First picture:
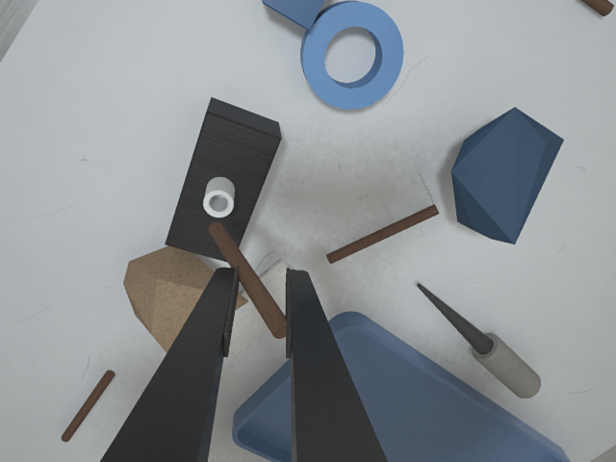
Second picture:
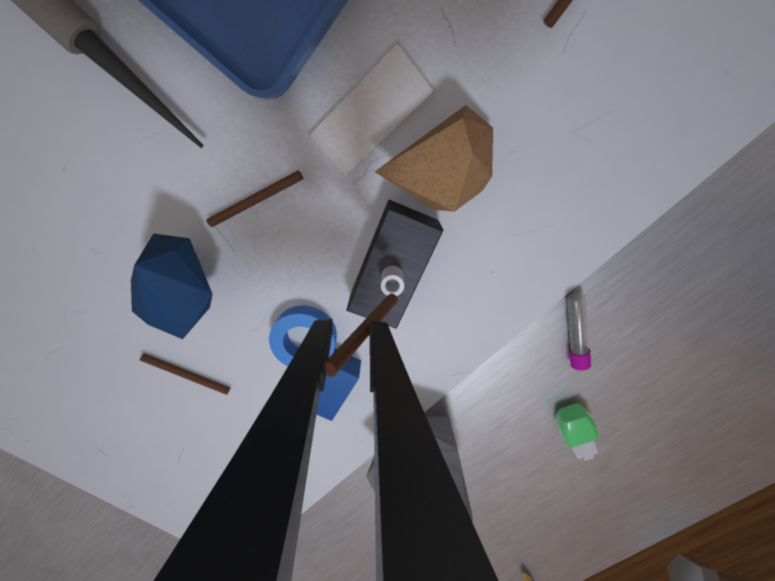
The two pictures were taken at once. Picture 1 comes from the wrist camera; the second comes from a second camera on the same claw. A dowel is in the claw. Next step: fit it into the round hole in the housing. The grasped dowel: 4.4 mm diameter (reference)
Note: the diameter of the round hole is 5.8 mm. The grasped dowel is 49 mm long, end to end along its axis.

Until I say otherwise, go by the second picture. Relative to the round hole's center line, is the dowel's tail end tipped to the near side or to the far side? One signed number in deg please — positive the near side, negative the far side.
1
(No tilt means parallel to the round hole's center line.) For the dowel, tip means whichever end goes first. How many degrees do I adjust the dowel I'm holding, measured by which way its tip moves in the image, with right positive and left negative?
-20°
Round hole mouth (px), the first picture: (218, 204)
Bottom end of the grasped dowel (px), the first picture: (216, 228)
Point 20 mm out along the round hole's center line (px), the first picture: (214, 234)
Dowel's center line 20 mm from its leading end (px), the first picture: (238, 262)
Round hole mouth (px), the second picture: (392, 286)
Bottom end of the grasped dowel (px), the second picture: (392, 298)
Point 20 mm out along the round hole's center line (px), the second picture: (392, 307)
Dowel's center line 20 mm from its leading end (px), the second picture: (371, 322)
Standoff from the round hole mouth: 0.0148 m
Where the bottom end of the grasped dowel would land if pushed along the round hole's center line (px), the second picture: (392, 283)
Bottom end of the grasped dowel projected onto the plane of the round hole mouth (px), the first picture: (219, 207)
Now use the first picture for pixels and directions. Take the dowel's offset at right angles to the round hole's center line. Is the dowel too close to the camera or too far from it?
Too far
